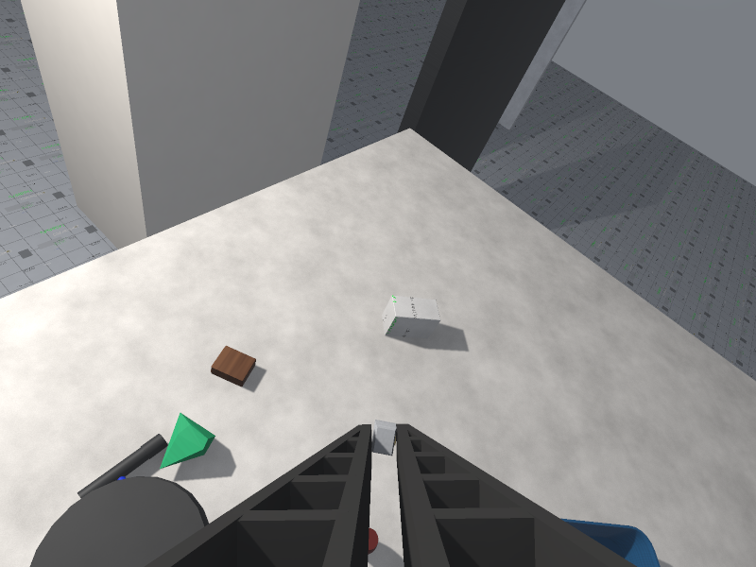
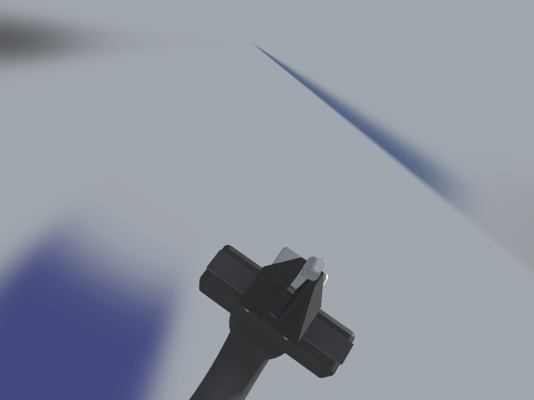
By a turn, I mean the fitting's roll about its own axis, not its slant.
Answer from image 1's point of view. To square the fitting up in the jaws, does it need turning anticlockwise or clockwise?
Anticlockwise
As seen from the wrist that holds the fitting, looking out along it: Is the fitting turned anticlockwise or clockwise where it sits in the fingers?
Clockwise
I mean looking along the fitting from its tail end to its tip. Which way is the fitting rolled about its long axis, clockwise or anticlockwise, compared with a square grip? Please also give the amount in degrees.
Clockwise, 11 degrees
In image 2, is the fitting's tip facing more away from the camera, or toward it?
Toward
